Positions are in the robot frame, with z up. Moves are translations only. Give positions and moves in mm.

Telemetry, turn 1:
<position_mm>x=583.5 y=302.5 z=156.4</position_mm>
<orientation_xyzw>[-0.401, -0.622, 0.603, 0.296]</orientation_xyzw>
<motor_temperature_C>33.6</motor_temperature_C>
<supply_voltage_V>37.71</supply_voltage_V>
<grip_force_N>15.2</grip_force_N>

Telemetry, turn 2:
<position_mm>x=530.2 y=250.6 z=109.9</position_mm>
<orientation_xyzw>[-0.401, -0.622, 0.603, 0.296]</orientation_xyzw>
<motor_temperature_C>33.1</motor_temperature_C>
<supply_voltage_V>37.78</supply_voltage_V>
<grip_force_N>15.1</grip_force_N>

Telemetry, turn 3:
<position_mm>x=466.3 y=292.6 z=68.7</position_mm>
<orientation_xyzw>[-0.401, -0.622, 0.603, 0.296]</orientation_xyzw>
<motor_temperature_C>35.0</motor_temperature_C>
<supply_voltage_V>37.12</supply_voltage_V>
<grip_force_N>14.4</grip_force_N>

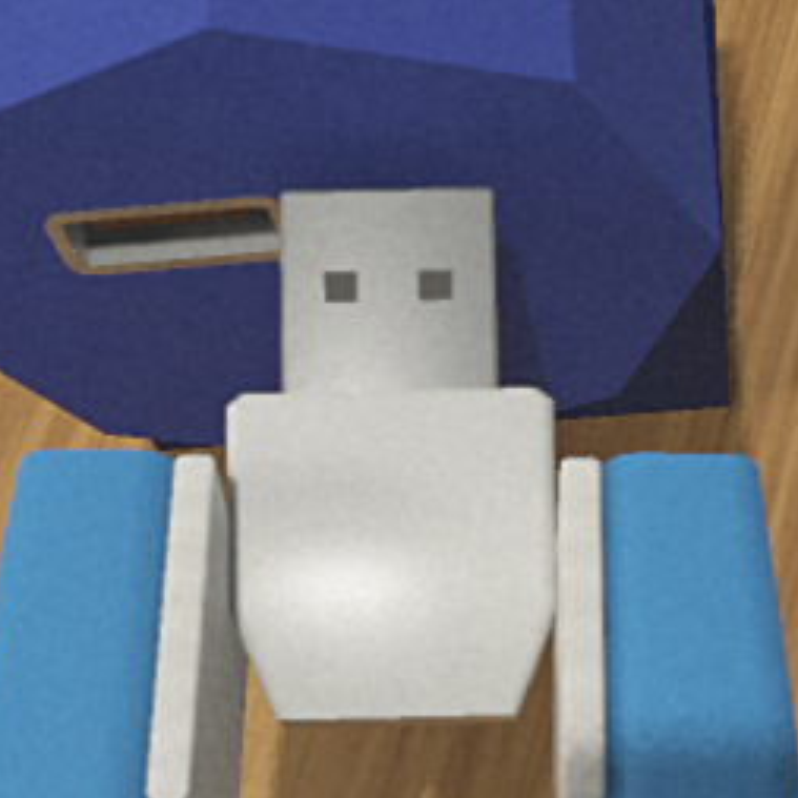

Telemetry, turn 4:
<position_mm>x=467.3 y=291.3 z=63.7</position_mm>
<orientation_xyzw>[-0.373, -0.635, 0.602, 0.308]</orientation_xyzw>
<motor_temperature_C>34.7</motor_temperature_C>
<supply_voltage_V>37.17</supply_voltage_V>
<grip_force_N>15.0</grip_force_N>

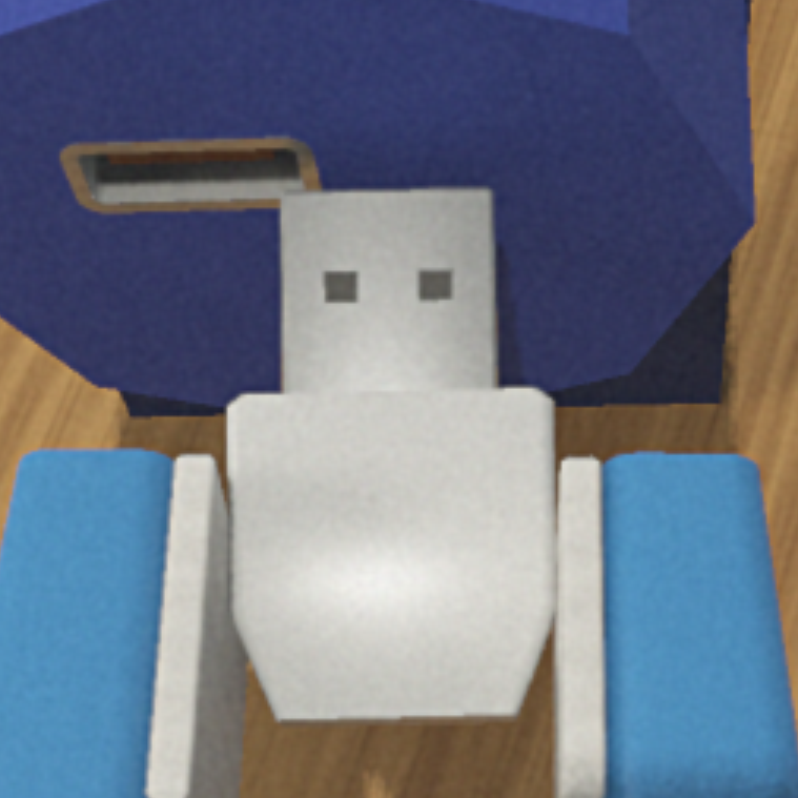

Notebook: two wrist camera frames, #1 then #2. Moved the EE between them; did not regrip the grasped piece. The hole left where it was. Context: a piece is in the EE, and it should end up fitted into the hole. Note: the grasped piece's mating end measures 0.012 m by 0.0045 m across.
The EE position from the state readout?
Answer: x=467.3 y=291.3 z=63.7

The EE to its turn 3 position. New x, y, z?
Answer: x=466.3 y=292.6 z=68.7

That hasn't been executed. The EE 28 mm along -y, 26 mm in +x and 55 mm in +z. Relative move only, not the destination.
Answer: x=26.0 y=-28.0 z=55.0
